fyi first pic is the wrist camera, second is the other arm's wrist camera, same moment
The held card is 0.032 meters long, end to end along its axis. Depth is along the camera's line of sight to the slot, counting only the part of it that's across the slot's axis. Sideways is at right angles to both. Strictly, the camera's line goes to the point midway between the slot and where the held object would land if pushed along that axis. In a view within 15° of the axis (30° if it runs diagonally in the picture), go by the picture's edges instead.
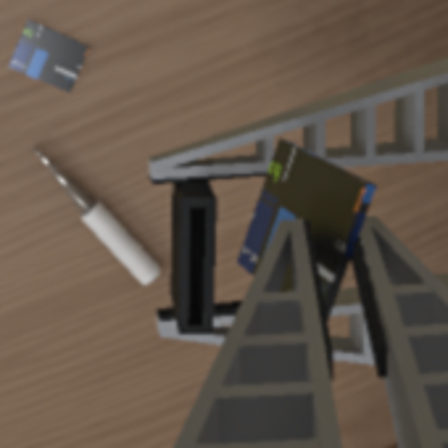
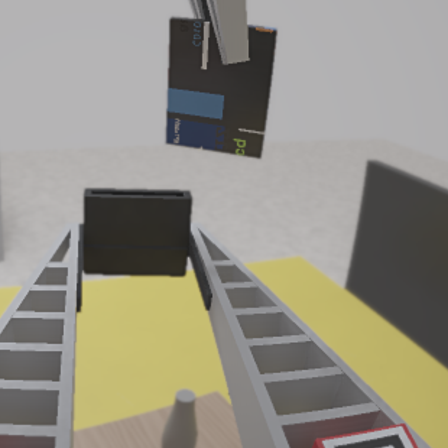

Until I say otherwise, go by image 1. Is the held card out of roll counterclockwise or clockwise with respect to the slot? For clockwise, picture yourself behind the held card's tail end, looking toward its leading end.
clockwise
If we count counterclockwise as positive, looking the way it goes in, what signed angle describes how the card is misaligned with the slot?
-18°
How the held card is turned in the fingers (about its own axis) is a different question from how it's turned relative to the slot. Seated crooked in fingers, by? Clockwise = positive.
+23°
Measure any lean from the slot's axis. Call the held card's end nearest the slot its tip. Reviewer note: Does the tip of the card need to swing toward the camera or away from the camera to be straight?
The tip needs to swing 7° away from the camera.
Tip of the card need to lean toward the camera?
No
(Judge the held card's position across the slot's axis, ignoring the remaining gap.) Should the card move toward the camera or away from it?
away
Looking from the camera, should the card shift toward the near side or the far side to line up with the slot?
Far side
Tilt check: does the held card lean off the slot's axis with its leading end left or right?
left
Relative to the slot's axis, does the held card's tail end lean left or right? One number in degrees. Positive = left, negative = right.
-13
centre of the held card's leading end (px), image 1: (262, 201)
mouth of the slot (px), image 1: (197, 267)
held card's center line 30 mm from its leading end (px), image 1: (339, 253)
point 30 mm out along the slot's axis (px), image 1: (214, 324)
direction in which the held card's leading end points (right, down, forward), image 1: [-0.40, -0.20, 0.89]
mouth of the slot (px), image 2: (137, 193)
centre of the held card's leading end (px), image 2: (213, 149)
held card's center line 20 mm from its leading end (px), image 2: (220, 73)
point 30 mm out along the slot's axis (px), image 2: (141, 81)
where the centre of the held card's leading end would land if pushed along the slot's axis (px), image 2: (208, 207)
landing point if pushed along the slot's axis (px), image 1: (249, 181)
